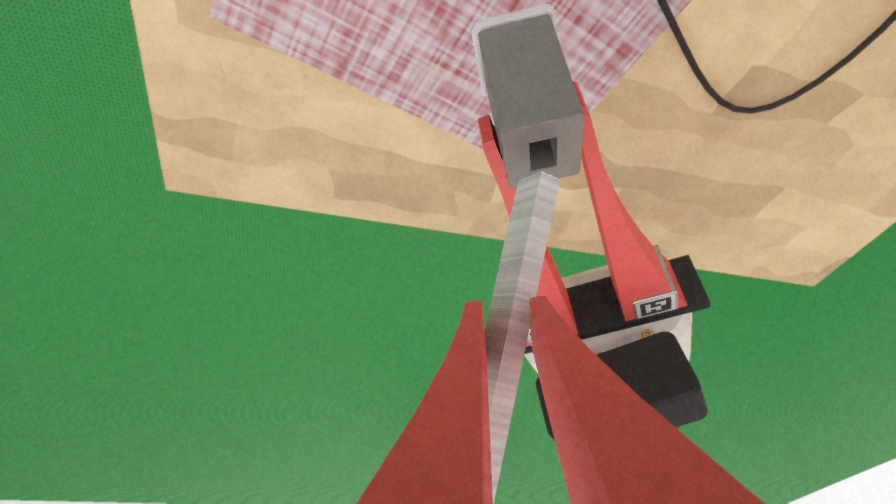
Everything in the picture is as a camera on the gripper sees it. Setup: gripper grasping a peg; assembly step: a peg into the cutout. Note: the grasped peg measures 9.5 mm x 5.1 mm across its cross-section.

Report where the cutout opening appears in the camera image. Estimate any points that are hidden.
(543, 155)
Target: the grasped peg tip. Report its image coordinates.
(538, 179)
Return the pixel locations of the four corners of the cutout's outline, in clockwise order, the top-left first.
(529, 144), (557, 137), (556, 166), (531, 171)
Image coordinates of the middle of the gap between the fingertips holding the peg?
(506, 323)
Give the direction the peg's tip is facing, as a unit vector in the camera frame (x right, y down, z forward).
[0.23, -0.95, 0.21]
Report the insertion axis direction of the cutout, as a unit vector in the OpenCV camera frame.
[-0.13, -0.87, 0.47]
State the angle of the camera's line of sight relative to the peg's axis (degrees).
68
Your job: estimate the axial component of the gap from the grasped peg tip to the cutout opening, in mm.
7
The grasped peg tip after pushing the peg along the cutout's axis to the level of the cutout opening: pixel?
(532, 154)
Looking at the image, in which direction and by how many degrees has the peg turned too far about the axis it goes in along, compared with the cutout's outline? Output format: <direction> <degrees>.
clockwise 37
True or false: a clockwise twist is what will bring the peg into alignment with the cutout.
False
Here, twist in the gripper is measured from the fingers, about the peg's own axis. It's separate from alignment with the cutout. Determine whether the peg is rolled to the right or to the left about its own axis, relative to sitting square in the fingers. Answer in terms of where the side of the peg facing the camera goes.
right
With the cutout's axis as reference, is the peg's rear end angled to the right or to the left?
left
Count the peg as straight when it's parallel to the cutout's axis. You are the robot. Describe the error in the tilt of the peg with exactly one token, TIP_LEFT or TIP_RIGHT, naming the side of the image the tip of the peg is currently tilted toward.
TIP_RIGHT
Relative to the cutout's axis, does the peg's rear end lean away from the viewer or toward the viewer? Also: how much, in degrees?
9° away
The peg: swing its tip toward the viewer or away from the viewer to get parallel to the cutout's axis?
away
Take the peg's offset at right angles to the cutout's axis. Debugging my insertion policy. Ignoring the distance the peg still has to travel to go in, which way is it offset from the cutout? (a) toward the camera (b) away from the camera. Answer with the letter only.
a
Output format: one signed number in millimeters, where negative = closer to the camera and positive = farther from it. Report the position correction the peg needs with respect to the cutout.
2
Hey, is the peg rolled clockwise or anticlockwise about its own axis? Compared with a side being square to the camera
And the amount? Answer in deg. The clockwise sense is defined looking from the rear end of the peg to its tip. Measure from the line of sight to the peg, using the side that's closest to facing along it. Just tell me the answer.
31° clockwise
